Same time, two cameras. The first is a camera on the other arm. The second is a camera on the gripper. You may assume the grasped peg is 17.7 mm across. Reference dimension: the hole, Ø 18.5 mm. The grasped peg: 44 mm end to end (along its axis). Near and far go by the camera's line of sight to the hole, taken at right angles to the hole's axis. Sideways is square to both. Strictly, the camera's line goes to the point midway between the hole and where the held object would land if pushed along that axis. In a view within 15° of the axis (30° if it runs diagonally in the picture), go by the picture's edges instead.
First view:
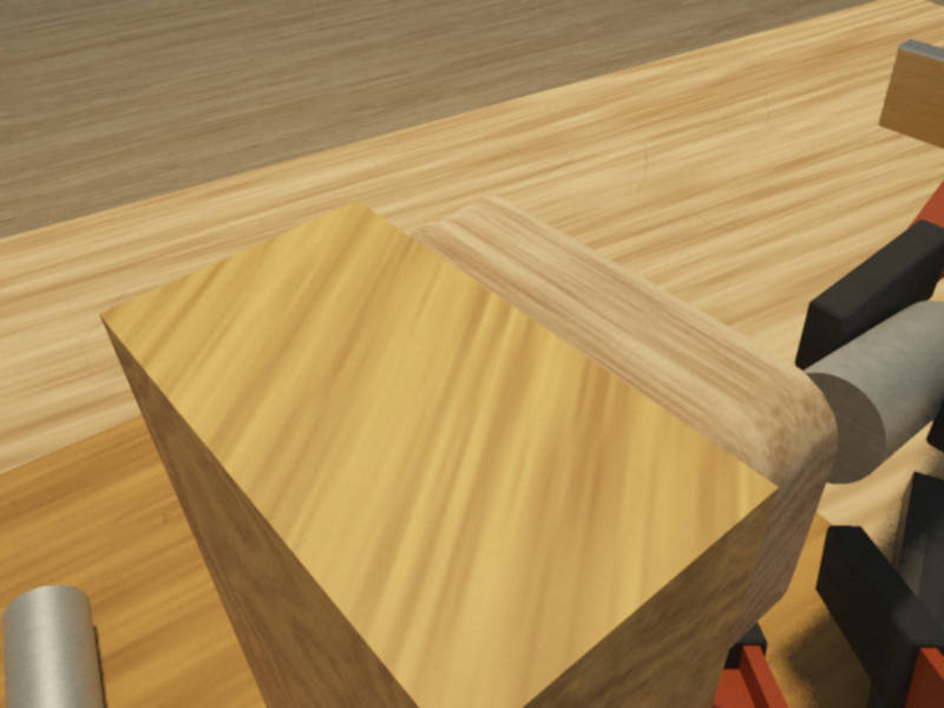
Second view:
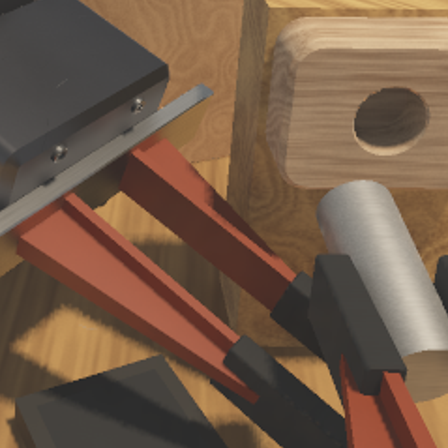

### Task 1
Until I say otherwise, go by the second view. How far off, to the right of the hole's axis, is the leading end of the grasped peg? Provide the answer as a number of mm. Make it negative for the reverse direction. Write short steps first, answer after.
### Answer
Leading end at [353, 207], hole at [390, 121]
Gap along the axis ≈ 24.4 mm
Pushed straight in, it lands at [326, 157]
Its miss has a component of 73.4 px left
Scale that way ≈ 3.99 px/mm
Offset = 73.4 / 3.99 = 18.4 mm
Answer: -18.4
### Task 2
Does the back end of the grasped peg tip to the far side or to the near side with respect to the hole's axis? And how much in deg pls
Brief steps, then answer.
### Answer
Leading end at [353, 207]
30 mm back along its center line: [397, 314]
If it were straight, that would be at [397, 289]
The difference has a component of 26.2 px to the far side
At about 3.96 px/mm, that's 26.2 / 3.96 = 6.6 mm
Its back end leans asin(6.6 / 30) = 13° that way, so its leading end points to the near side
Answer: 13° to the far side
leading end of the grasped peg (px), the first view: [824, 429]
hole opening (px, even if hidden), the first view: [644, 403]
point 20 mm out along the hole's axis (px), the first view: [734, 340]
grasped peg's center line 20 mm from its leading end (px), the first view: [880, 388]
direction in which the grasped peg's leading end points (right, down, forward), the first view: [-0.72, 0.28, -0.63]
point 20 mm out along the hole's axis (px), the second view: [419, 159]
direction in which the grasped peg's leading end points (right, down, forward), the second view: [-0.06, -0.61, 0.79]
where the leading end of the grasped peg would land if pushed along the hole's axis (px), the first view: [721, 516]
